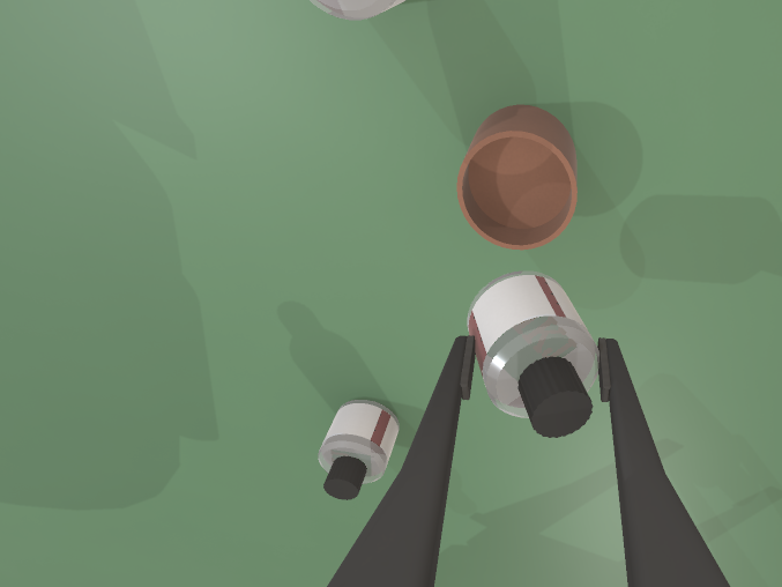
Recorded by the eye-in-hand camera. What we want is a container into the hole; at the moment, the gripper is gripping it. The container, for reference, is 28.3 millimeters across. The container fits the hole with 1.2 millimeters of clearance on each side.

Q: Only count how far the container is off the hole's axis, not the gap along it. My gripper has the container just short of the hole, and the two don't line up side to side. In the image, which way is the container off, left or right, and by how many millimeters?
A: Right, 5.4 mm

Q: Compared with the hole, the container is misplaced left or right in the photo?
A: Right

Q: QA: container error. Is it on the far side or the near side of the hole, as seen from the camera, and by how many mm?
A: Far side, 22.6 mm

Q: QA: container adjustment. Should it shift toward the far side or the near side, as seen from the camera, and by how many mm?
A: Near side, 22.6 mm

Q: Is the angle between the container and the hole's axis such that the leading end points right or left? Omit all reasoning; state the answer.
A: left

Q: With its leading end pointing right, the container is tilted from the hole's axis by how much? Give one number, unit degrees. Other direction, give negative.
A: -18
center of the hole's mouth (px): (517, 194)
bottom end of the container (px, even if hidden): (517, 313)
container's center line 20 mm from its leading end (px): (536, 357)
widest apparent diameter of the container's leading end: 88 px
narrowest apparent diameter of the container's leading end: 72 px
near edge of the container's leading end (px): (523, 273)
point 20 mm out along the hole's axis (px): (510, 226)
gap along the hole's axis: 24.2 mm
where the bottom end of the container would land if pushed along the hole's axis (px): (523, 269)
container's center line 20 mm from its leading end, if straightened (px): (510, 359)
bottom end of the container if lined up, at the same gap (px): (509, 234)
